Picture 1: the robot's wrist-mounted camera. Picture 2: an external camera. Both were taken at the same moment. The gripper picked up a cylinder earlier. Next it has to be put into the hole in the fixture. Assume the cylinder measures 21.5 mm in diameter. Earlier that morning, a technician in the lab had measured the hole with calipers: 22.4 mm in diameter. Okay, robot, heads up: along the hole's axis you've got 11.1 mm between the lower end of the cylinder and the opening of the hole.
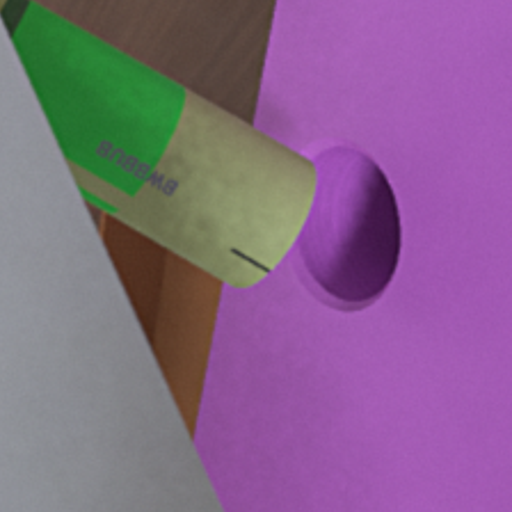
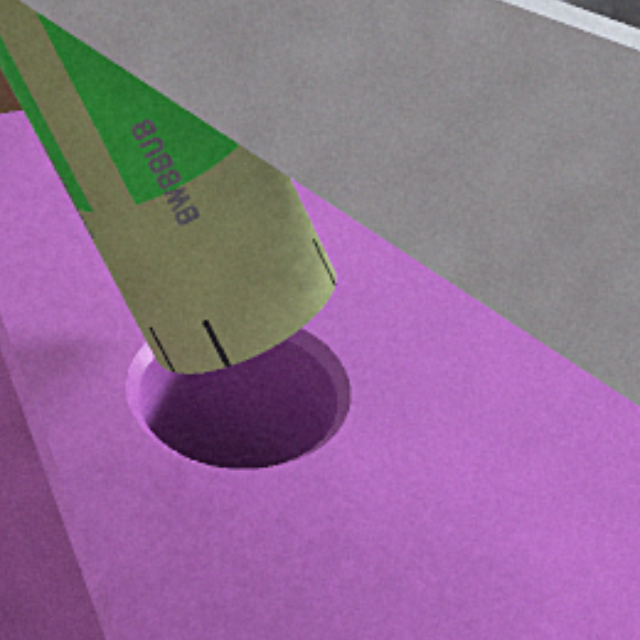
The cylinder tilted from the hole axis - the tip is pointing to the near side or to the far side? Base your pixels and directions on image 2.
near side

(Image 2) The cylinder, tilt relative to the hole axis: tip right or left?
right

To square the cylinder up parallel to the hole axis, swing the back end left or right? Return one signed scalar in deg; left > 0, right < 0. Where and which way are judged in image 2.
-28

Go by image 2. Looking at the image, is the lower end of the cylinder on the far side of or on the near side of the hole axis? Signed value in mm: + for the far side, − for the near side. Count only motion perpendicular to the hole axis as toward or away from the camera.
0
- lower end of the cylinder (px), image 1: (269, 221)
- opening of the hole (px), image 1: (335, 222)
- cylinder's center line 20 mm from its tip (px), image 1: (146, 150)
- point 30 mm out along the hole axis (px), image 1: (151, 218)
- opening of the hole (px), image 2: (238, 388)
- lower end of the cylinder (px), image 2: (244, 314)
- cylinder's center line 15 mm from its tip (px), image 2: (185, 197)
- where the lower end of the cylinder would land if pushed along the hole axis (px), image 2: (239, 388)
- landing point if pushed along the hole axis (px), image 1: (335, 223)
